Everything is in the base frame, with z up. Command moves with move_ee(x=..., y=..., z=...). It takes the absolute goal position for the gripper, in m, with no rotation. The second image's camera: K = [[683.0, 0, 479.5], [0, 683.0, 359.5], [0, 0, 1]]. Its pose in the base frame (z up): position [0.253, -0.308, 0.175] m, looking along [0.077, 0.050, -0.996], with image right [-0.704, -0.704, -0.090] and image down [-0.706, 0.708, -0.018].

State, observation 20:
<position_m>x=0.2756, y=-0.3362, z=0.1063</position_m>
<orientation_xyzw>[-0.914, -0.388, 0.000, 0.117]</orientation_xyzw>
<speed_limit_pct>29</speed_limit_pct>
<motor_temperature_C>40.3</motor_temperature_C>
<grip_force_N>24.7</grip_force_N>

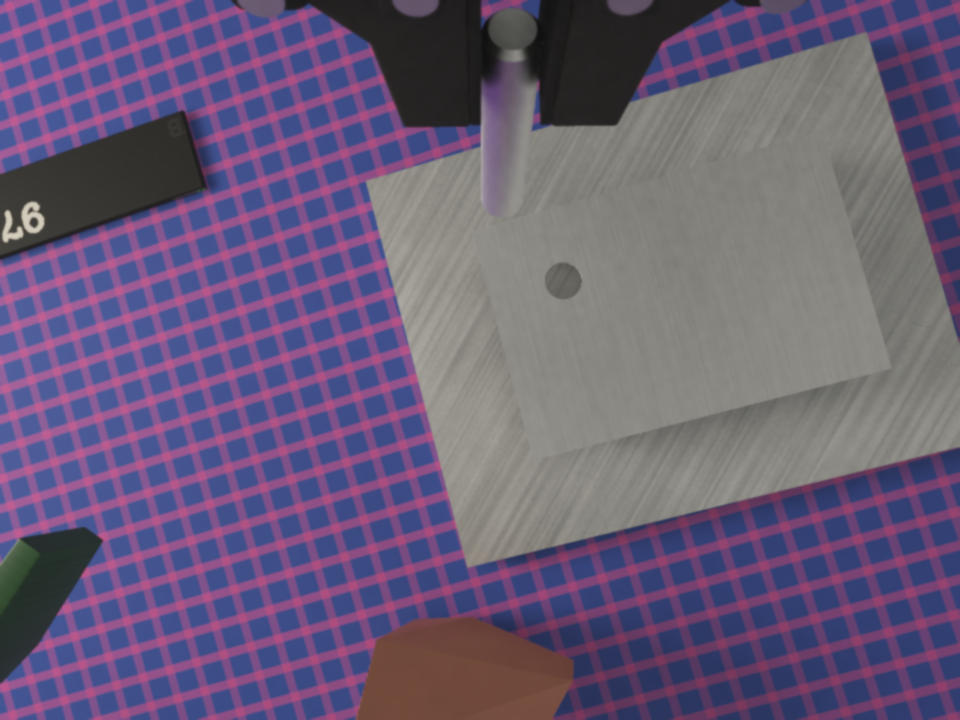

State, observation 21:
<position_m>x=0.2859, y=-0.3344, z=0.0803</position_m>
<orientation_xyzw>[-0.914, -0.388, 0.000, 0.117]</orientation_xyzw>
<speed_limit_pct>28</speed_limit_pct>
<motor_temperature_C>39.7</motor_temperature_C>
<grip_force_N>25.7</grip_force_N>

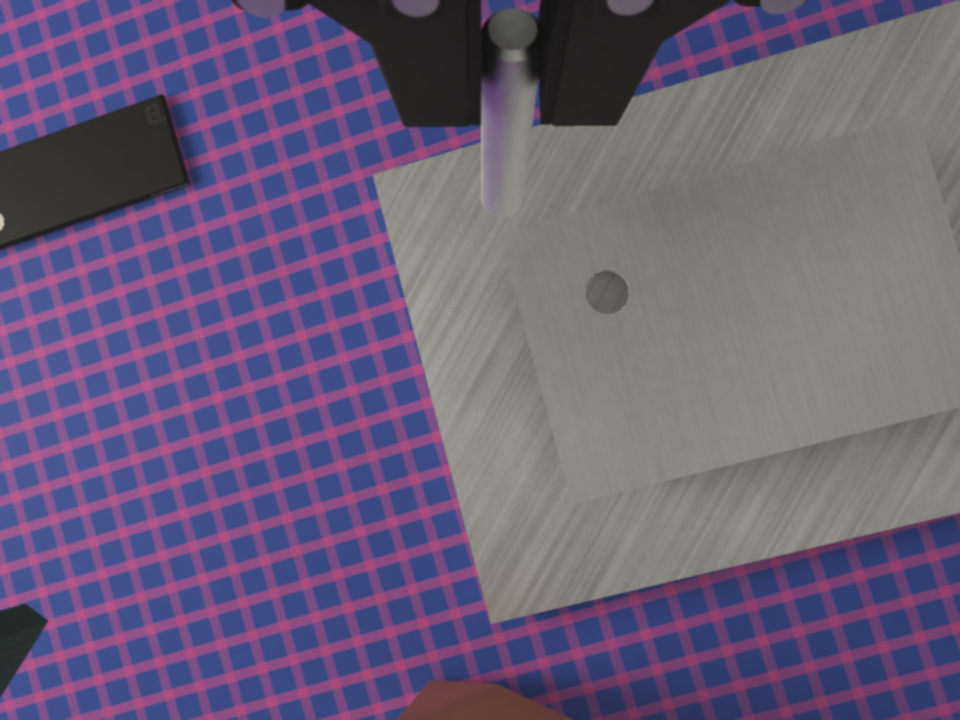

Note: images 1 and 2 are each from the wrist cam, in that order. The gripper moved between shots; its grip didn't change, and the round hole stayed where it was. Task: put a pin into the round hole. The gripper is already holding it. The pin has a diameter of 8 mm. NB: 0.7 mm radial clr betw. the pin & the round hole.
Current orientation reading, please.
[-0.914, -0.388, 0.000, 0.117]
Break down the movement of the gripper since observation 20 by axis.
x=0.0103, y=0.0018, z=-0.0260
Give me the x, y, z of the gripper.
x=0.2859, y=-0.3344, z=0.0803
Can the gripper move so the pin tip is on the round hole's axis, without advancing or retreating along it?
move_ee(x=0.2592, y=-0.3385, z=0.0803)
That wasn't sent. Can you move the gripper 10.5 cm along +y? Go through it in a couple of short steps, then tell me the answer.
Now at x=0.2859, y=-0.3344, z=0.0803
Move by x=0.0000, y=0.1050, z=0.0000
x: 0.2859 + 0.0000 = 0.2859
y: -0.3344 + 0.1050 = -0.2294
z: 0.0803 + 0.0000 = 0.0803
=> move_ee(x=0.2859, y=-0.2294, z=0.0803)
